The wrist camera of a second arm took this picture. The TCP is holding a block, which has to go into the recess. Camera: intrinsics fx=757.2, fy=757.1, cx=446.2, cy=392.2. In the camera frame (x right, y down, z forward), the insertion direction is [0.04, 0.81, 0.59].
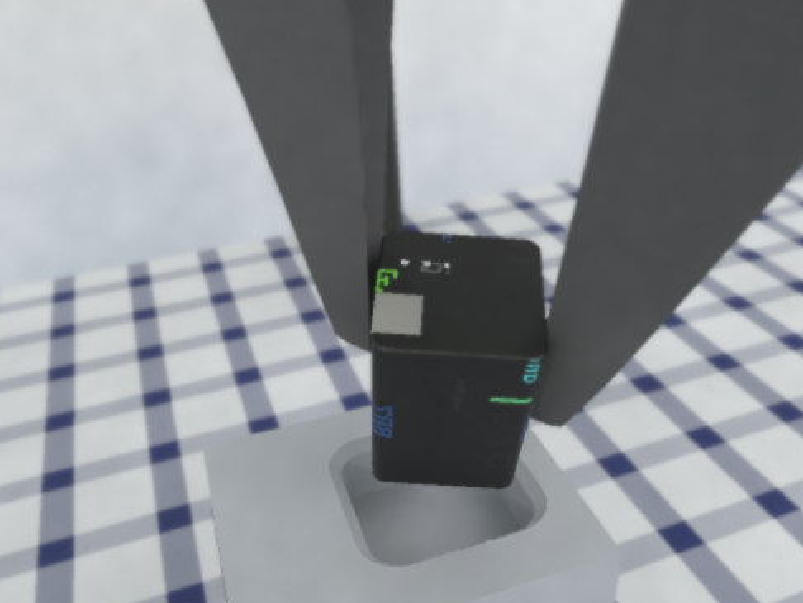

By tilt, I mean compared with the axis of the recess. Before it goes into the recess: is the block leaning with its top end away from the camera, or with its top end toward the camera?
toward

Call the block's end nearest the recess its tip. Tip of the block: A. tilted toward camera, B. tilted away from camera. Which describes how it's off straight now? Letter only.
B

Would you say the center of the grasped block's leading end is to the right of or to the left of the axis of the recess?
Right

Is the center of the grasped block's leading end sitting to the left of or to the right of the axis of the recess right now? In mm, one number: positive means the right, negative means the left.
+2

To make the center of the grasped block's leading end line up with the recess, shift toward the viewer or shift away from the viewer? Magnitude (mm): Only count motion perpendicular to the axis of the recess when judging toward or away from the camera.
0 mm

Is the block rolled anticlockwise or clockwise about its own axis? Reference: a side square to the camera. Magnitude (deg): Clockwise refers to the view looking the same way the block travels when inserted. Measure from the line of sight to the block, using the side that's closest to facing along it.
Anticlockwise, 4°

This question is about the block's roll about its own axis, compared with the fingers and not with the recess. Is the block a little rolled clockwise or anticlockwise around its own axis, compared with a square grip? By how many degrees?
Anticlockwise, 23°

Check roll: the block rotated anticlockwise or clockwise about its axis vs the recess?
Clockwise

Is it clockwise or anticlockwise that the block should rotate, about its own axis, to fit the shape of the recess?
Anticlockwise
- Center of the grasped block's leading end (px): (444, 427)
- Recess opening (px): (434, 481)
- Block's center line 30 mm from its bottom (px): (459, 305)
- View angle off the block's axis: 35°
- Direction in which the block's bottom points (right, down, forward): [-0.07, 0.60, 0.80]
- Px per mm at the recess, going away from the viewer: 3.8
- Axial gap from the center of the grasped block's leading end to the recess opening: 12 mm
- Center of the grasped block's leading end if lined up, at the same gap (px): (430, 429)
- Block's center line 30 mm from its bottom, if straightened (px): (436, 268)
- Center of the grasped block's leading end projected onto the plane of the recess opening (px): (446, 479)
